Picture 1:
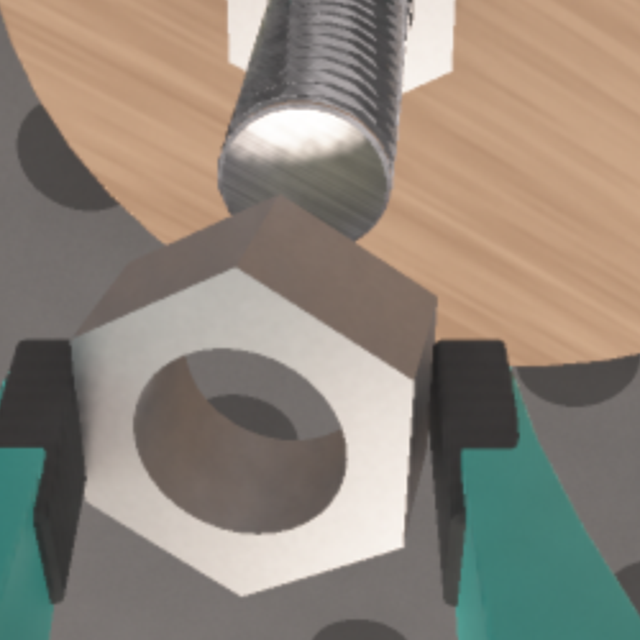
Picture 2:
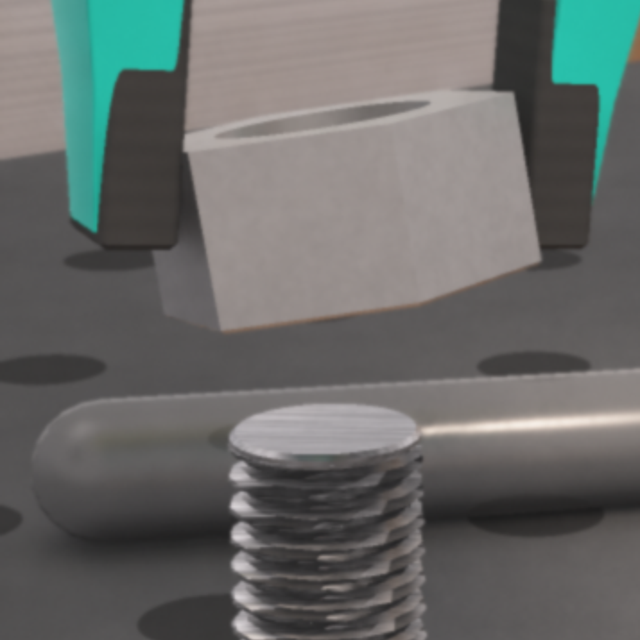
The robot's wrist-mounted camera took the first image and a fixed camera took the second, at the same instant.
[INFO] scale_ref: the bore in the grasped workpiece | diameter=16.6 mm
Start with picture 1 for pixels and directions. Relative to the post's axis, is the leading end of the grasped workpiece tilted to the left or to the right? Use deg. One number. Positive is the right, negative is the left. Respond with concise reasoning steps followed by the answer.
Leading end at (279, 356)
10 mm back along its center line: (250, 420)
If it were straight, that would be at (264, 436)
The difference has a component of 17.4 px to the left
At about 12.95 px/mm, that's 17.4 / 12.95 = 1.3 mm
Its tail end leans asin(1.3 / 10) = 7° that way, so its leading end points to the right
Answer: 7
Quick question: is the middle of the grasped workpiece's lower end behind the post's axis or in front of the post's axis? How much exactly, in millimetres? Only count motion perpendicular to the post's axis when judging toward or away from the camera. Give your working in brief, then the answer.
Picture 1: leading end at (279, 356), post at (303, 183)
Picture 2: leading end at (353, 291), post at (326, 428)
Let g be the gap along the axis, d the offset away from picture 1's camera, and s the offset to the right in picture 1
s ≈ 0.9 mm
In picture 1 it looks 14.5 mm out along the axis: 0.52 g + 0.85 d - 0.01 s = 14.5
In picture 2 it looks 10.6 mm out along the axis: 0.96 g - 0.28 d + 0.05 s = 10.6
Solving: g = 13.6 mm, d = 8.8 mm
Answer: 8.8 mm behind
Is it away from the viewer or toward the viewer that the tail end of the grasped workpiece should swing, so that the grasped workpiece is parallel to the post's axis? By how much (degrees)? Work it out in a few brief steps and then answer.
Leading end at (279, 356)
10 mm back along its center line: (250, 420)
If it were straight, that would be at (264, 436)
The difference has a component of 11.9 px toward the viewer
At about 9.59 px/mm, that's 11.9 / 9.59 = 1.2 mm
Its tail end leans asin(1.2 / 10) = 7° that way, so its leading end points away from the viewer
Answer: 7 degrees away
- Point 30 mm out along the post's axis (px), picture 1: (258, 405)
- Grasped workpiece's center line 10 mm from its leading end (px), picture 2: (331, 165)
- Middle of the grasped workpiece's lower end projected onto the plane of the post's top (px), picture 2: (355, 457)
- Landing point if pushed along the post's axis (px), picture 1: (297, 264)
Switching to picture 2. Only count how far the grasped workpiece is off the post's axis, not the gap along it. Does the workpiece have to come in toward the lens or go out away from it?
out
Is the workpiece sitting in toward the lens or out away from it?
in
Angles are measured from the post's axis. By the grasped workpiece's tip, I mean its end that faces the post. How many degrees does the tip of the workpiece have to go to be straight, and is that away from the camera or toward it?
6°, away from the camera
